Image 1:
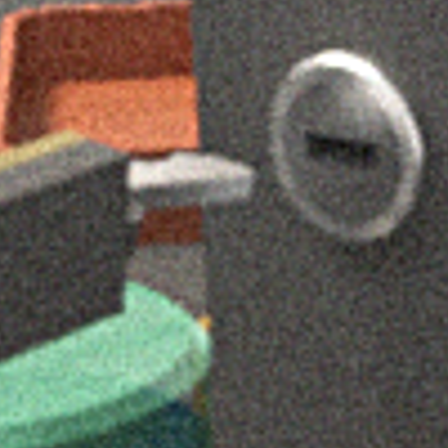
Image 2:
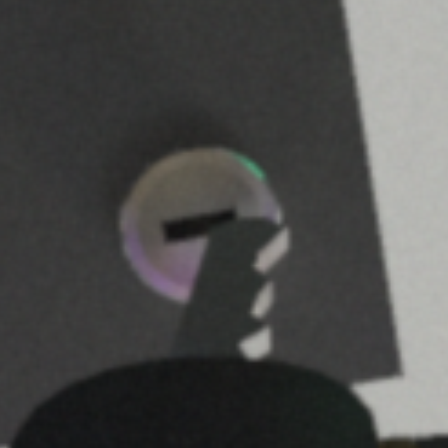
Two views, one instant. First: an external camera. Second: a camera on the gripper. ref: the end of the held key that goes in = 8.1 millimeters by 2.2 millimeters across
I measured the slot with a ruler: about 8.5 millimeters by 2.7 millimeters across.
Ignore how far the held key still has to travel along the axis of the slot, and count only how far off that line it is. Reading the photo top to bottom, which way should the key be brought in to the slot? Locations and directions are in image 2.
Toward the bottom
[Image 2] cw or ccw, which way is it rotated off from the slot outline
cw
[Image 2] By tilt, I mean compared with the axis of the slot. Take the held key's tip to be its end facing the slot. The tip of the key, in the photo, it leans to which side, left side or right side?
right
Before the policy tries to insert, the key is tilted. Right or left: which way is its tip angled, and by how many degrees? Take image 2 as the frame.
Right, 9 degrees
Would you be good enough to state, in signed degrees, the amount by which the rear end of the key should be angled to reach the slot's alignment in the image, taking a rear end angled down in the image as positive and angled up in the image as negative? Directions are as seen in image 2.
-15°
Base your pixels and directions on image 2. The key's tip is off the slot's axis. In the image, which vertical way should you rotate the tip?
Down
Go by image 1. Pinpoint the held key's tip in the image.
(226, 173)
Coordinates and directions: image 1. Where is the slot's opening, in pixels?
(342, 151)
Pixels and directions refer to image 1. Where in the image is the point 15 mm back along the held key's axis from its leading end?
(147, 181)
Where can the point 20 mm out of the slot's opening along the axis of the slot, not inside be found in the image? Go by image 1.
(203, 206)
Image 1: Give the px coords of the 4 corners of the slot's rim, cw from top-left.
(305, 130), (378, 144), (379, 172), (306, 158)
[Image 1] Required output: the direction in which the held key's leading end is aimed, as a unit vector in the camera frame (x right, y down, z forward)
[0.38, -0.14, 0.92]
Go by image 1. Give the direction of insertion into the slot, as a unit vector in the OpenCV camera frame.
[0.57, -0.33, 0.76]
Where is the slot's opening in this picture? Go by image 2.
(200, 226)
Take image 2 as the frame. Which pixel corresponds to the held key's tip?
(254, 226)
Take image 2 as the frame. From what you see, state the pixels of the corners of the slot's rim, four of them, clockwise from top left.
(160, 221), (236, 207), (240, 231), (164, 245)
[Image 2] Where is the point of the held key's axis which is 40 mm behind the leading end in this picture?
(201, 425)
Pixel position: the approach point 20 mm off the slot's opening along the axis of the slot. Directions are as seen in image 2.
(205, 254)
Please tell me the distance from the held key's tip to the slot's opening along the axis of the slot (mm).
10 mm
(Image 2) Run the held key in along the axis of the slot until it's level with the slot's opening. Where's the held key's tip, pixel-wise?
(248, 214)
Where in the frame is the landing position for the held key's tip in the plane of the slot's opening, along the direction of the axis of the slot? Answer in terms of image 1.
(296, 146)
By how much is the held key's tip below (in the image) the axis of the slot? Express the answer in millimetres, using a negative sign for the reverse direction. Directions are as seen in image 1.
-2
